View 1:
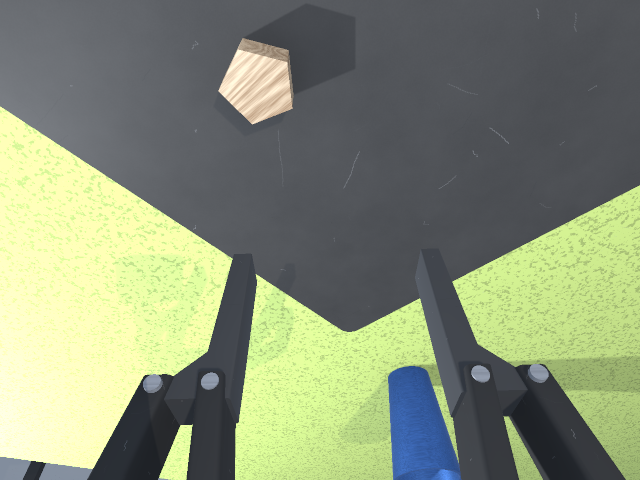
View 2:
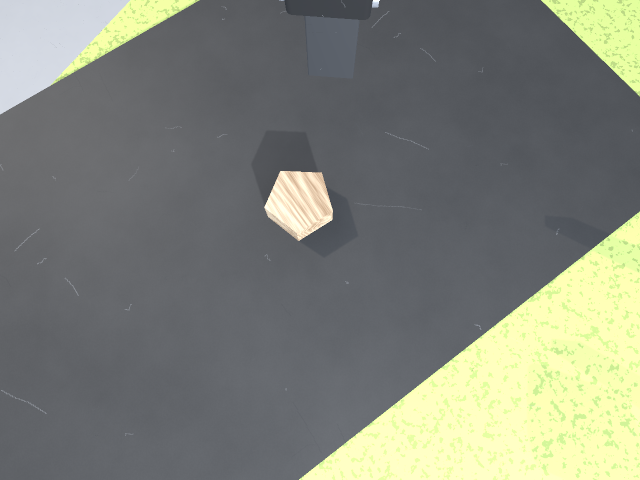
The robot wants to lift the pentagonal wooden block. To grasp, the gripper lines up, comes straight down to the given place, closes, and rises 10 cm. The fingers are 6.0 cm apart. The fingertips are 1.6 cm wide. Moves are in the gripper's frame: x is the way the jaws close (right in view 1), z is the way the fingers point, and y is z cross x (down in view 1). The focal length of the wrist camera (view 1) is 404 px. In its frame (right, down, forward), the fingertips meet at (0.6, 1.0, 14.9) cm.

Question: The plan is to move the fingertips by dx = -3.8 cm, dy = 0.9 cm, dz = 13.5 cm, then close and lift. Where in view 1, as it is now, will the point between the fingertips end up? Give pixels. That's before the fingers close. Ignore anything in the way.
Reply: (266, 121)

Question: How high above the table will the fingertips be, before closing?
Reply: 0.7 cm

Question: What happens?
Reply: A finger catches its edge, and pushes it aside.

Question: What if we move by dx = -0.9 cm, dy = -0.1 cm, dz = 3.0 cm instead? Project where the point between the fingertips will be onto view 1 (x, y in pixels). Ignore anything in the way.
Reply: (310, 212)

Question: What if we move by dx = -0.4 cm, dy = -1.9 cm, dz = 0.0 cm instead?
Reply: (323, 227)

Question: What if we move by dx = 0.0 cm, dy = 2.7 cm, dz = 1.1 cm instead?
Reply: (334, 291)
